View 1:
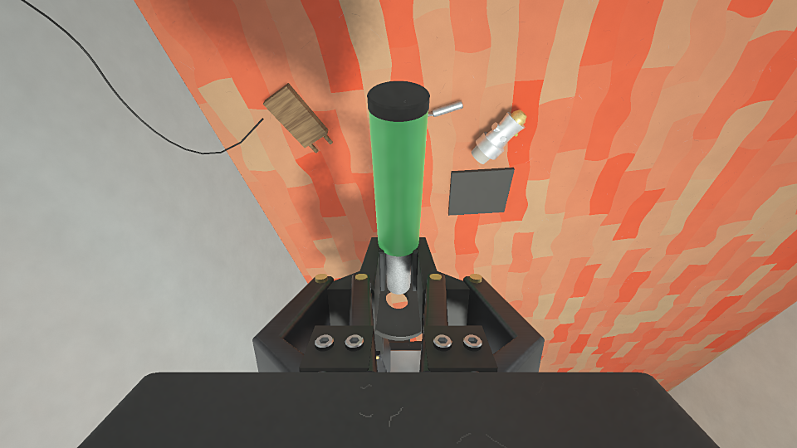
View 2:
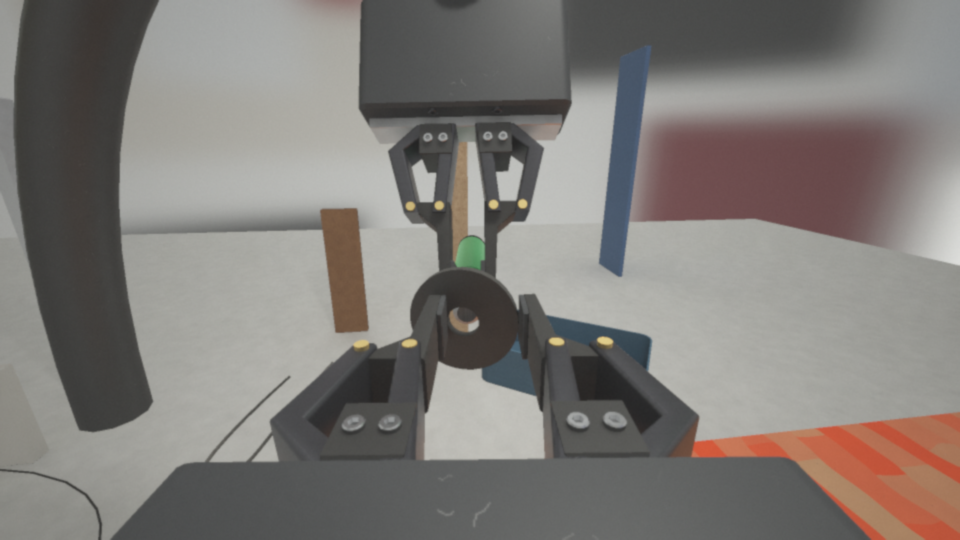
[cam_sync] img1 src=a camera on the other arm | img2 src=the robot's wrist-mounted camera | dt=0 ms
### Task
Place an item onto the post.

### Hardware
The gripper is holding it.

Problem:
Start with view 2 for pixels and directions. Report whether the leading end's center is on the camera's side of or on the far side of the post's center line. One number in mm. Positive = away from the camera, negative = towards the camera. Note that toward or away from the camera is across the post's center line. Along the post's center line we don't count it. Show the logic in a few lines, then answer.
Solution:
View 2: leading end at [464, 317], post at [467, 313]
View 1: leading end at [397, 298], post at [398, 286]
Let g be the gap along the axis, d the offset away from view 2's camera, and s the offset to the right in view 2
s ≈ -0.9 mm
In view 2 it looks 2.1 mm out along the axis: 0.43 g + 0.9 d = 2.1
In view 1 it looks 7.0 mm out along the axis: 0.54 g - 0.84 d - 0.09 s = 7.0
Solving: g = 9.4 mm, d = -2.2 mm
So: -2.2
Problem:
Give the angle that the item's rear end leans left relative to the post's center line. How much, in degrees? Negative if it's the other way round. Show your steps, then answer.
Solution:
Leading end at [464, 317]
10 mm back along its center line: [459, 328]
If it were straight, that would be at [463, 328]
The difference has a component of 4.0 px left
At about 2.37 px/mm, that's 4.0 / 2.37 = 1.7 mm
Its rear end leans asin(1.7 / 10) = 10° that way, so its leading end points right
So: 10
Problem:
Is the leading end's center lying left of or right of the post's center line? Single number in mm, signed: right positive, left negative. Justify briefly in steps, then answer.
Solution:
Leading end at [464, 317], post at [467, 313]
Gap along the axis ≈ 9.5 mm
Pushed straight on, it lands at [465, 308]
Its miss has a component of 1.8 px left
Scale that way ≈ 2.12 px/mm
Offset = 1.8 / 2.12 = 0.8 mm
So: -0.8
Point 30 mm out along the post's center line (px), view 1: [398, 311]
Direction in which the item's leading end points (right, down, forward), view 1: [0.17, -0.68, -0.71]
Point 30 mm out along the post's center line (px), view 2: [464, 345]
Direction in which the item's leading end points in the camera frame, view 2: [0.17, -0.32, 0.93]
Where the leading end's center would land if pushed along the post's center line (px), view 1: [397, 289]
